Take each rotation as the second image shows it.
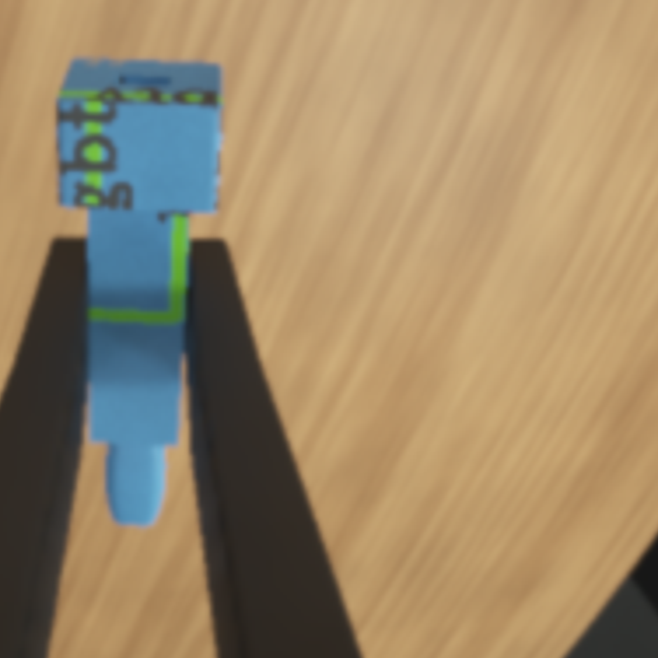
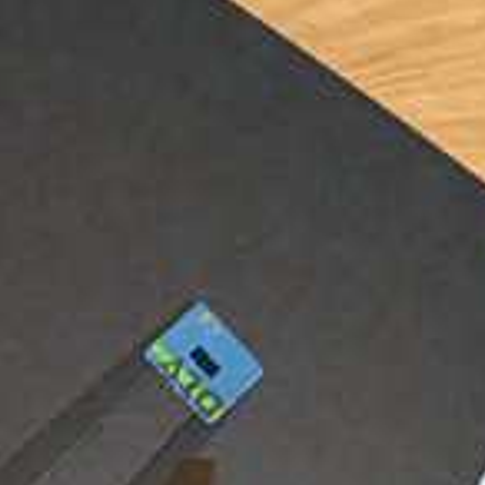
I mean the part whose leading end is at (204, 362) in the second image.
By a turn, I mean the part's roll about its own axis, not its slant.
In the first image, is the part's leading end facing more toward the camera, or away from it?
toward
